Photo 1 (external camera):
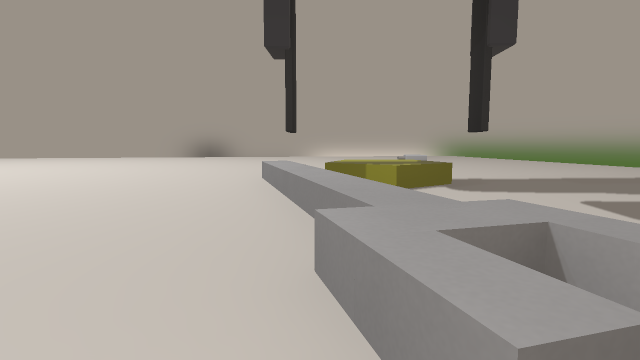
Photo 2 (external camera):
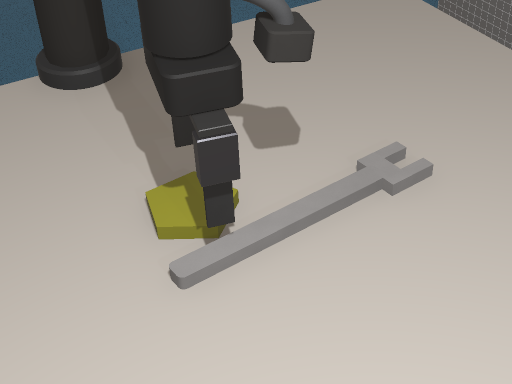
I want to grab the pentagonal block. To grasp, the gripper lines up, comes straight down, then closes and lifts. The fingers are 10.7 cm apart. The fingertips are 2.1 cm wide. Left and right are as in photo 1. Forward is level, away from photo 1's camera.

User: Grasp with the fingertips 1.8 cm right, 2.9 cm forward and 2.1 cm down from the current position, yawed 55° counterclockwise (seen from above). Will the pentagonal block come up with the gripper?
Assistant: No.
